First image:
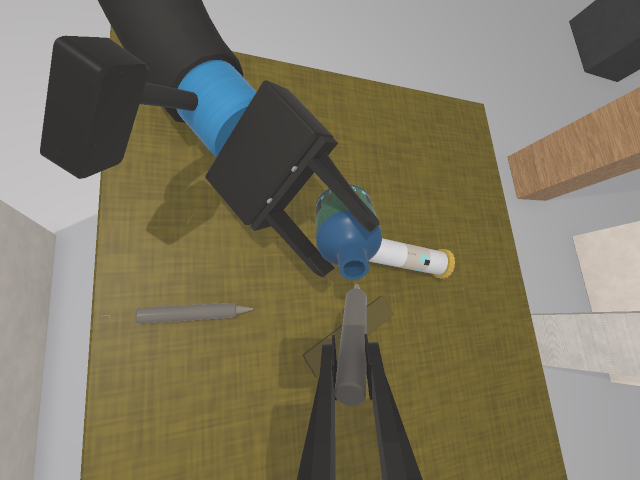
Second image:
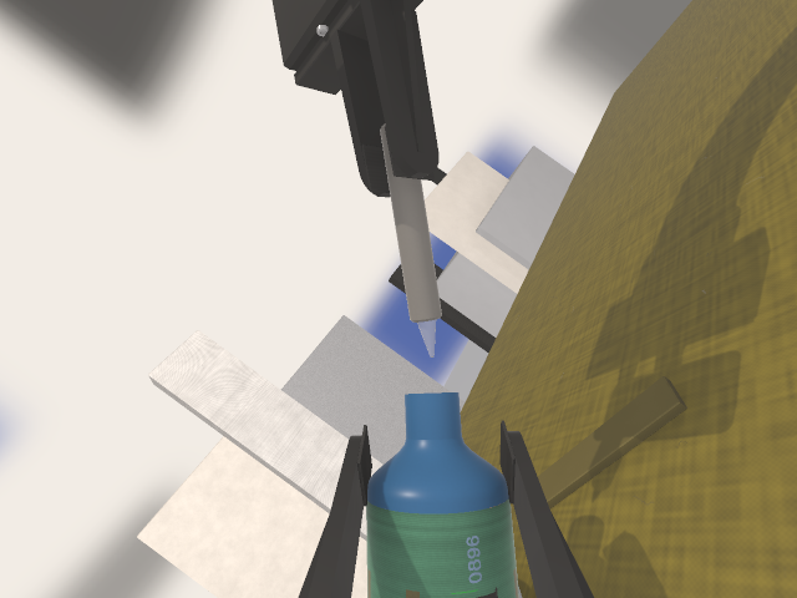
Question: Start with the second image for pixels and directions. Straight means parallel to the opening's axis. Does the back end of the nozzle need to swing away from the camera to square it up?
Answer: Yes

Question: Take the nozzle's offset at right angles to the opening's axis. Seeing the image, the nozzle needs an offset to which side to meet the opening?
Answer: The left

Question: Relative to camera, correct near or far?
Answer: Near

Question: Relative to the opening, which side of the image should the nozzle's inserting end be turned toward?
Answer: Left

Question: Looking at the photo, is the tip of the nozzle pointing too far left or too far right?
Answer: It's pointing too far right.

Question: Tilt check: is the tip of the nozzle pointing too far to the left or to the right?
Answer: right
